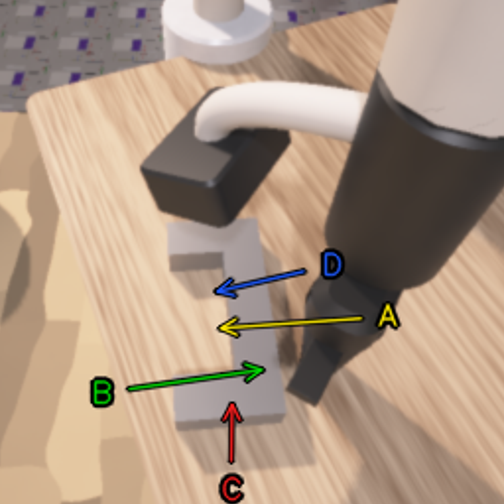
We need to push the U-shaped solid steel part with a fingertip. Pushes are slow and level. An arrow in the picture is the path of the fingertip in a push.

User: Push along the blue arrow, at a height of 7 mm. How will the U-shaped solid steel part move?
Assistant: It slides, and turns counterclockwise by about 30° (seen from above).
